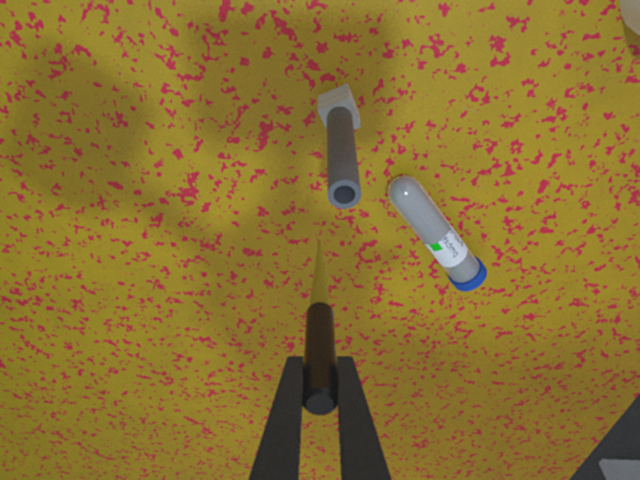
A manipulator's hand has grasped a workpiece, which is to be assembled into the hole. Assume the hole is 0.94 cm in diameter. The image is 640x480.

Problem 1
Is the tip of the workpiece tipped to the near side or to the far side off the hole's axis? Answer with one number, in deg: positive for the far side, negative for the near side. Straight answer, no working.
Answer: 15.0
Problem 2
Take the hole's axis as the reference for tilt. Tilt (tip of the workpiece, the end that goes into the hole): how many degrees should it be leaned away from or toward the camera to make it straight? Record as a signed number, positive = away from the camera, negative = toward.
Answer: -15.0°
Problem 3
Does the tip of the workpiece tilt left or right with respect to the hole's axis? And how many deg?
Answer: Left, 0.9°
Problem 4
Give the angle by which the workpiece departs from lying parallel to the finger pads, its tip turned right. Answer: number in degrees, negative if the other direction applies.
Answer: 0.0
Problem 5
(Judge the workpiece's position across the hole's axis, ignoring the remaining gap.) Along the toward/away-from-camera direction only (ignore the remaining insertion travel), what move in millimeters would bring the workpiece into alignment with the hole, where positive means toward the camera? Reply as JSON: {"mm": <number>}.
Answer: {"mm": 1.3}
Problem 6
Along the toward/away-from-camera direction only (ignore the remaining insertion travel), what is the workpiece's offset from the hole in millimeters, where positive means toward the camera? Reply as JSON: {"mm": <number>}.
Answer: {"mm": -1.3}
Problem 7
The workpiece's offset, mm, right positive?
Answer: -10.2 mm
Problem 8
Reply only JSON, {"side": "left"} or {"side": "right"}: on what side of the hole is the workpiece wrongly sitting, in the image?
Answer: {"side": "left"}
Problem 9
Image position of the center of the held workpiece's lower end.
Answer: x=320, y=241
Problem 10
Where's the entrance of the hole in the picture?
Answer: x=344, y=194
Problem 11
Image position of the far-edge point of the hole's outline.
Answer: x=344, y=203
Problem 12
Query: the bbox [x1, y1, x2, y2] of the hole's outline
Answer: [333, 185, 355, 203]
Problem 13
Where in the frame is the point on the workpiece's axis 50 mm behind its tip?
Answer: x=320, y=311
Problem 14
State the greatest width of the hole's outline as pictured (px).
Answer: 22 px
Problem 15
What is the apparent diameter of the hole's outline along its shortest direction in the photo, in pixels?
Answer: 19 px
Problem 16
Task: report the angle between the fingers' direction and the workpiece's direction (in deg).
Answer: 0.0°
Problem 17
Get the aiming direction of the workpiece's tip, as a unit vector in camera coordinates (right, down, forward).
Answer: [0.00, -0.39, 0.92]
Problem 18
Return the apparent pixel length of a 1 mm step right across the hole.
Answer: 2.4
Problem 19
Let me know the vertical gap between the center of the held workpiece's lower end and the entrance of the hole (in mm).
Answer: 30.0 mm
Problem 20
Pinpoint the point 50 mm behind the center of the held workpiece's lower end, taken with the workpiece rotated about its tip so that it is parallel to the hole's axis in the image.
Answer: x=318, y=346
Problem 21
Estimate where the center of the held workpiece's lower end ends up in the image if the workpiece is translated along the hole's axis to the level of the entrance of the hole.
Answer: x=320, y=198
